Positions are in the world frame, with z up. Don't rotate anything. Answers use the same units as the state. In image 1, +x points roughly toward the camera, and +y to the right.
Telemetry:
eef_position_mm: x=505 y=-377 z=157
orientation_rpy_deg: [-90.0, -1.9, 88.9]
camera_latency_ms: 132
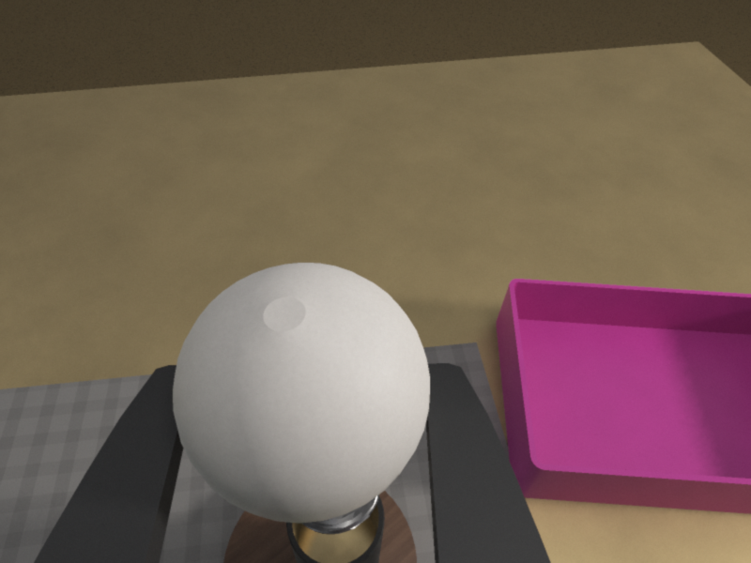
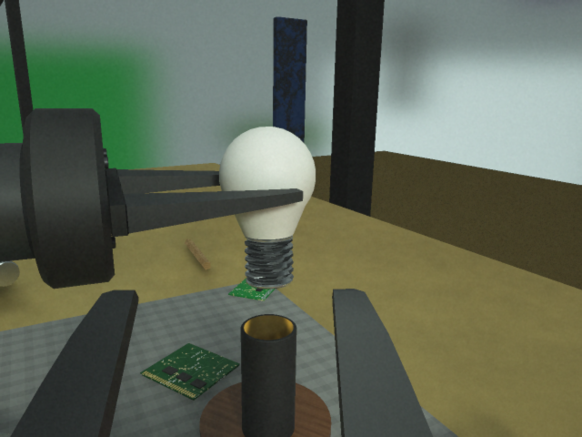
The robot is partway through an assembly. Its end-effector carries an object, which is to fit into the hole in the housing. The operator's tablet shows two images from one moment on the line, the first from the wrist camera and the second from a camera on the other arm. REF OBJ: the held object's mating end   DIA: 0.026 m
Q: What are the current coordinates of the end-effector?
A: x=505 y=-377 z=157
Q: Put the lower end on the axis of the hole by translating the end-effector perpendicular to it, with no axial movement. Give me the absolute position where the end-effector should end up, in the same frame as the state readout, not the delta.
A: x=505 y=-377 z=157
